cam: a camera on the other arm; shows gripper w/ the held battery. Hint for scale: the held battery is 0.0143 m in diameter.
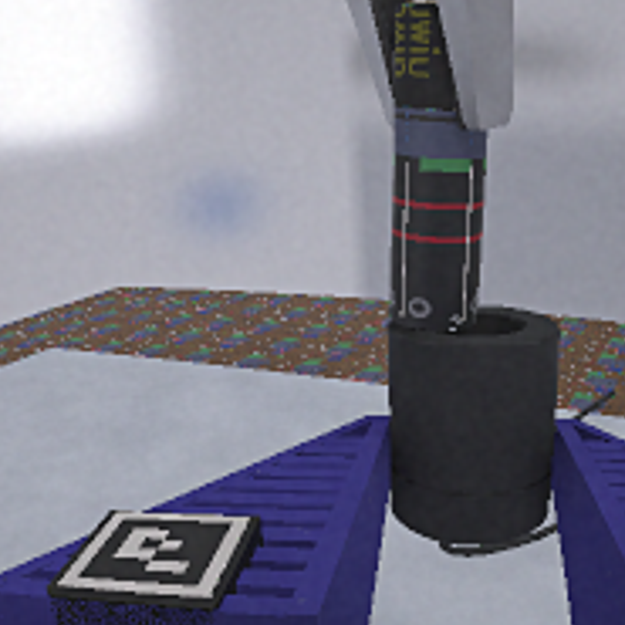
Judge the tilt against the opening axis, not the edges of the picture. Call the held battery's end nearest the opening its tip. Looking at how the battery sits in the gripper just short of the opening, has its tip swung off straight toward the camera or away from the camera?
Its tip has swung 5° away from the camera.

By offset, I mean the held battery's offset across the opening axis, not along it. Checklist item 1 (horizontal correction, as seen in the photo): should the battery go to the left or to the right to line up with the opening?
Right

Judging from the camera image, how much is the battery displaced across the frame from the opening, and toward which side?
6.7 mm toward the left

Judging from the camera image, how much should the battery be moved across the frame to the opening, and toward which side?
6.7 mm toward the right

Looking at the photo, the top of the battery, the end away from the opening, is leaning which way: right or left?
right

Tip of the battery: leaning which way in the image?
Left
